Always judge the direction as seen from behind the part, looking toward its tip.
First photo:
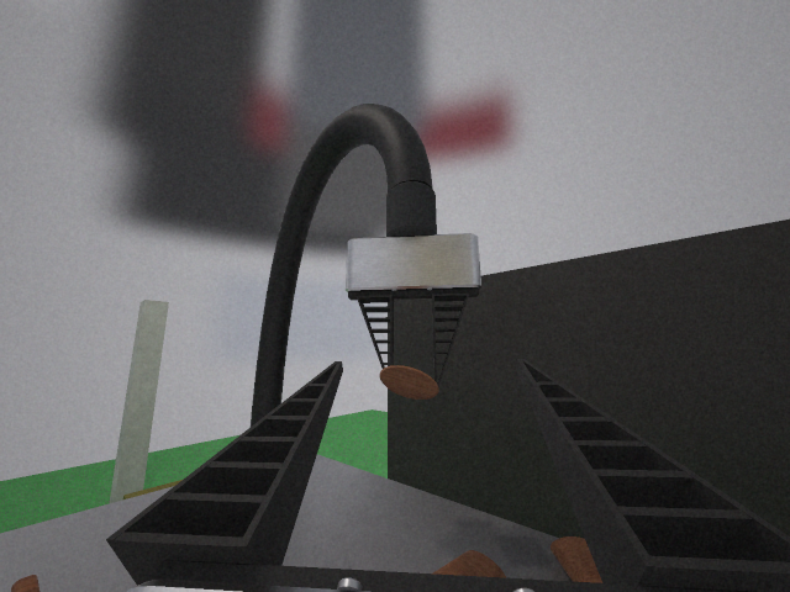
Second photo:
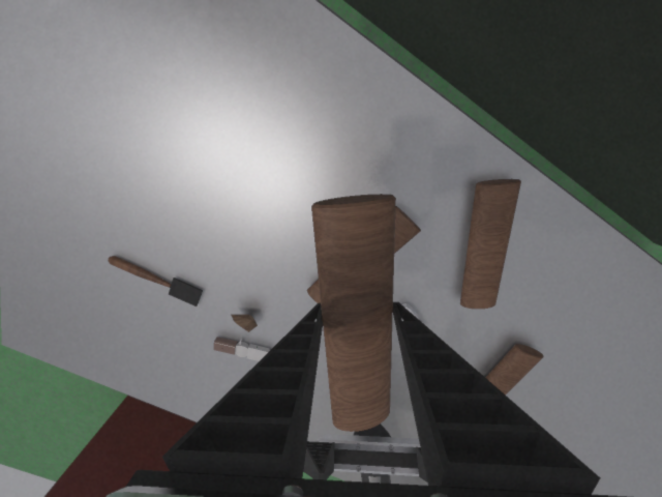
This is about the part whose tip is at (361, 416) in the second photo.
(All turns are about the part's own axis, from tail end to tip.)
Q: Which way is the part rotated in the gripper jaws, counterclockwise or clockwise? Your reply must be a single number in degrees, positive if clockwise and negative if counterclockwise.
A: -17

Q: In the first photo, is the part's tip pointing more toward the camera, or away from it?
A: toward

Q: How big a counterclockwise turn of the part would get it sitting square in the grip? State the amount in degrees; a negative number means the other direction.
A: -17
